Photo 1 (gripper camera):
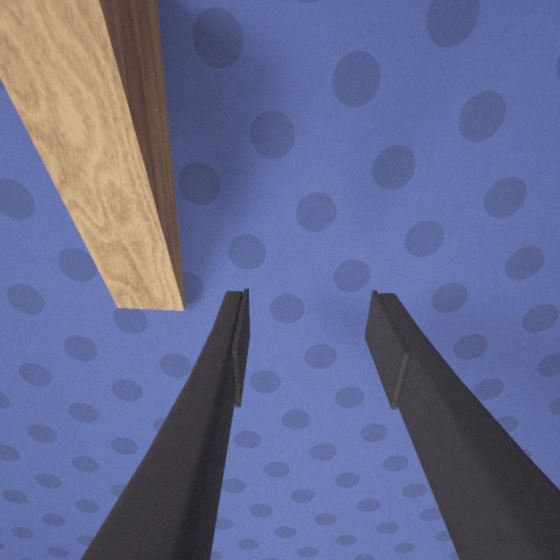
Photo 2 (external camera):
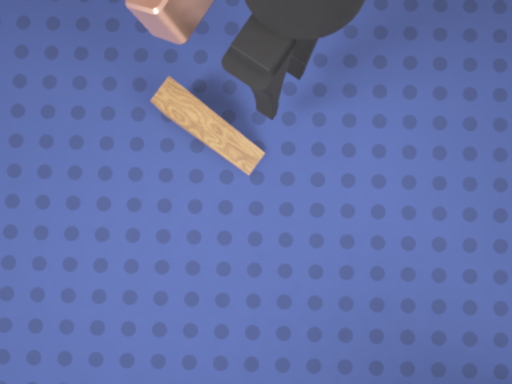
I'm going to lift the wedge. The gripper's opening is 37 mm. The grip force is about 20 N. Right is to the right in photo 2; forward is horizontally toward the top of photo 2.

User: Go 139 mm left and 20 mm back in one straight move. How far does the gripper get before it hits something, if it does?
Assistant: About 67 mm
